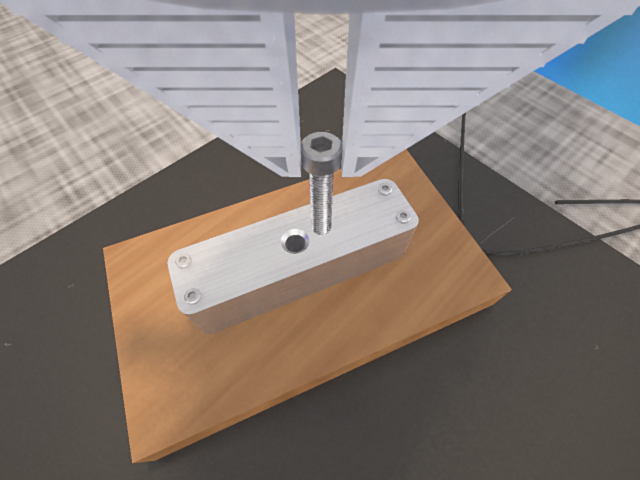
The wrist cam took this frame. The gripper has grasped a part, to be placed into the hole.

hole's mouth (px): (295, 241)
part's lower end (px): (321, 227)
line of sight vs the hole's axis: 30.0°
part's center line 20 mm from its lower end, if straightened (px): (321, 183)
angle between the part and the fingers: 3.2°
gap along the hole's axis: 21.6 mm
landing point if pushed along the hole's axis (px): (321, 260)
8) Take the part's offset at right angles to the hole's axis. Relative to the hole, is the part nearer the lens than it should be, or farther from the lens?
Nearer
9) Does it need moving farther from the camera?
Yes.
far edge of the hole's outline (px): (294, 232)
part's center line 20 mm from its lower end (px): (321, 180)
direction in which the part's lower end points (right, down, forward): [0.00, 0.55, 0.84]
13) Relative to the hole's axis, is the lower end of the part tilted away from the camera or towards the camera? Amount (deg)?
3.2° towards
